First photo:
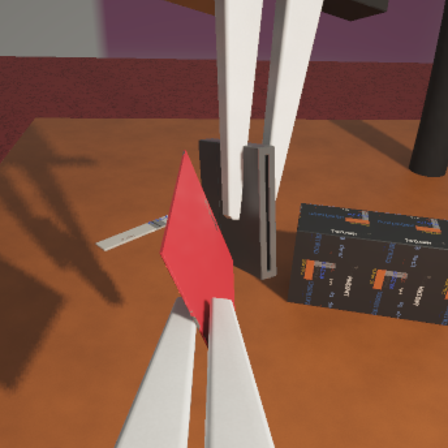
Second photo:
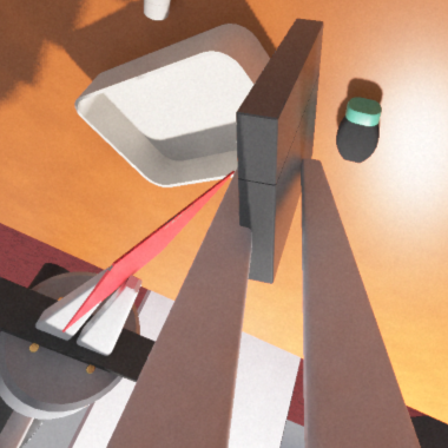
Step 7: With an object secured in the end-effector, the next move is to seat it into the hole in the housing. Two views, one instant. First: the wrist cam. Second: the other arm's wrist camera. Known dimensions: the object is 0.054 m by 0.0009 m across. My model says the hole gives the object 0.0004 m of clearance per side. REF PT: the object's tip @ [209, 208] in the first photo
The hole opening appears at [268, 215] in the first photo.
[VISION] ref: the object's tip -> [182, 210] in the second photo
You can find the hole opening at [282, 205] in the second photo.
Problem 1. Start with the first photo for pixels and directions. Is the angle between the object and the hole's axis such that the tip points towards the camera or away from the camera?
Away

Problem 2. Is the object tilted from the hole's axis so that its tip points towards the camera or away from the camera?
Away

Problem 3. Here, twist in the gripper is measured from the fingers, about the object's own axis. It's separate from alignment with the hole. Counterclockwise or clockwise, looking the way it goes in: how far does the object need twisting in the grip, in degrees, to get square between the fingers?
clockwise, 25 degrees

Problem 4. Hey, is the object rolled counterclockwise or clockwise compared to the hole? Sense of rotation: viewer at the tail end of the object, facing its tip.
Counterclockwise

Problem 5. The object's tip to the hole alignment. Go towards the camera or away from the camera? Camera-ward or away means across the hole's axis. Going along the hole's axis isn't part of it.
Away

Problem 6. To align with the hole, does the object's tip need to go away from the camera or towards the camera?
Away

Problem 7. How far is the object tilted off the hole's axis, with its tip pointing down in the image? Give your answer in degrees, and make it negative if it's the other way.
-22
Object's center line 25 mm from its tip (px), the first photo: [208, 234]
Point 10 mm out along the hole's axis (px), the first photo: [281, 220]
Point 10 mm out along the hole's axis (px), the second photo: [281, 227]
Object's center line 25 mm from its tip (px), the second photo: [158, 238]
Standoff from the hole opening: 1 mm
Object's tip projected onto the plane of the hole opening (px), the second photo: [182, 207]
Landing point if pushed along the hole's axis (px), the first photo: [208, 208]

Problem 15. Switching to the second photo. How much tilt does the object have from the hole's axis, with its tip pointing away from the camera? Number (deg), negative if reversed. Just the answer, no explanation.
-22

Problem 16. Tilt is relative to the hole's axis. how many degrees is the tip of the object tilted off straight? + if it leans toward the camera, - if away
+22°
